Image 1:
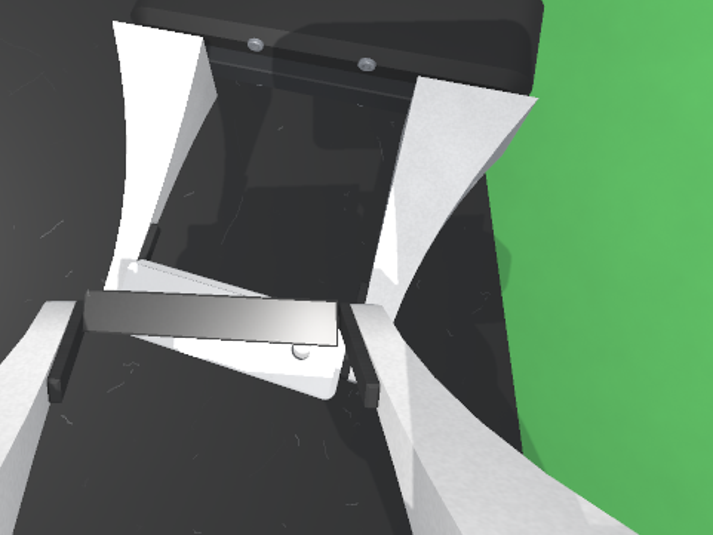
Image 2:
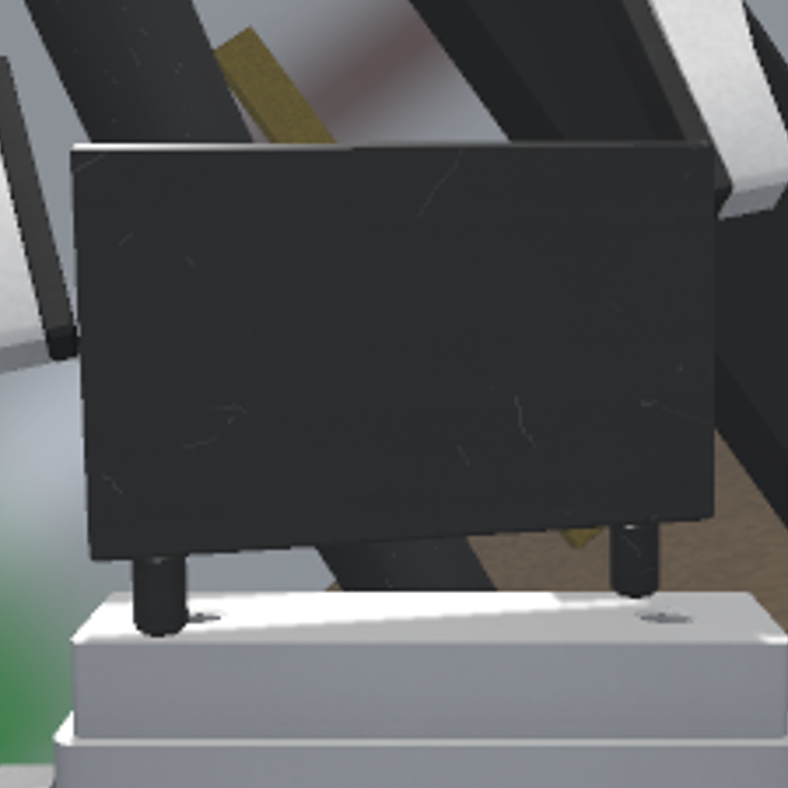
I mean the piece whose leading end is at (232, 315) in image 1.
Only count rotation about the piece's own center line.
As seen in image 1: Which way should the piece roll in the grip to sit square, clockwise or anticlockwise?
Anticlockwise
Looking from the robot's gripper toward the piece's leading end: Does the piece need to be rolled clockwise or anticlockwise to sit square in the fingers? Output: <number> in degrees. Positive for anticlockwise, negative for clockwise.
2
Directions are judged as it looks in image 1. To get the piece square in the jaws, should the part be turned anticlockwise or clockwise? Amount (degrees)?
2° anticlockwise
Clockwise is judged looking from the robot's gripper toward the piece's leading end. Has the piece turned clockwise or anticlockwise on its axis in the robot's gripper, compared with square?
Clockwise
